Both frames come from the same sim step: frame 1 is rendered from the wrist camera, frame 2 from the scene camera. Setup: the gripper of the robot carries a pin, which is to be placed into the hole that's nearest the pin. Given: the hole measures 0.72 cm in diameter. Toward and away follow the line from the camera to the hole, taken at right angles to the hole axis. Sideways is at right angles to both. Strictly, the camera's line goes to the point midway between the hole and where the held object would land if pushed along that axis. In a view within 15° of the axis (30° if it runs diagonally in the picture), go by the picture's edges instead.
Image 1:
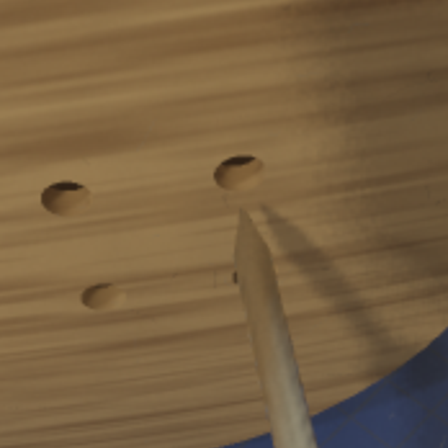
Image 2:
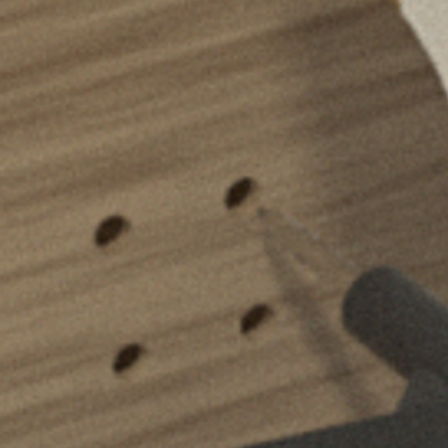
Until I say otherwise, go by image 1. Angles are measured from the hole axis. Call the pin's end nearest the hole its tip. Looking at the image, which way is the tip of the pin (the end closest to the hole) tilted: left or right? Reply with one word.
left
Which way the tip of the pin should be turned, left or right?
It should be turned to the right.
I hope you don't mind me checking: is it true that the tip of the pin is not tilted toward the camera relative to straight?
No
